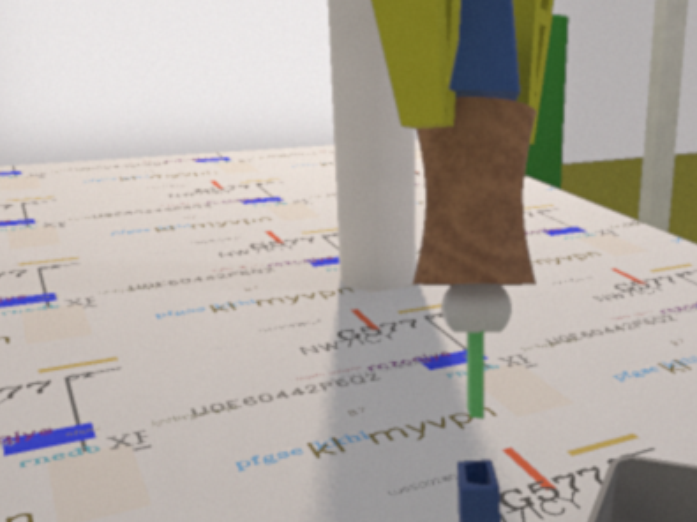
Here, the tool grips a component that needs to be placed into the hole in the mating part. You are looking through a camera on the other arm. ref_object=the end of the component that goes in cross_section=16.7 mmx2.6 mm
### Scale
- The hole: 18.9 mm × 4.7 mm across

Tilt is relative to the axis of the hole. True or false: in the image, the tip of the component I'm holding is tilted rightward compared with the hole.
False
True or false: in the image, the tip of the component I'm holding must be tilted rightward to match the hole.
True
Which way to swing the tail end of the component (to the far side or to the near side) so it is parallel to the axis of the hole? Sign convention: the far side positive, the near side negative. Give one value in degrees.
-4
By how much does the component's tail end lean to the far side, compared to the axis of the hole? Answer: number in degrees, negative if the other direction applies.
4
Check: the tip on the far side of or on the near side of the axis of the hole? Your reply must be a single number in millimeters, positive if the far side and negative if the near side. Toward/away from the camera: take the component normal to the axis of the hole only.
4.7
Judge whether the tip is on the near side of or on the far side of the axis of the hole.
far side
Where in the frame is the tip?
[474, 413]
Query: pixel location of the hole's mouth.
[477, 472]
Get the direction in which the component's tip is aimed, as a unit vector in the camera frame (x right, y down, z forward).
[0.00, 1.00, 0.01]
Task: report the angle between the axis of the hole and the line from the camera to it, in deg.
75°
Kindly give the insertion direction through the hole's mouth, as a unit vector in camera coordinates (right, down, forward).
[0.02, 1.00, 0.08]
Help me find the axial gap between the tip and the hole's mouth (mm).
10.9 mm
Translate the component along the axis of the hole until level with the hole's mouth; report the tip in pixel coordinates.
[476, 466]
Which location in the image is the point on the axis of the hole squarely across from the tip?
[475, 418]
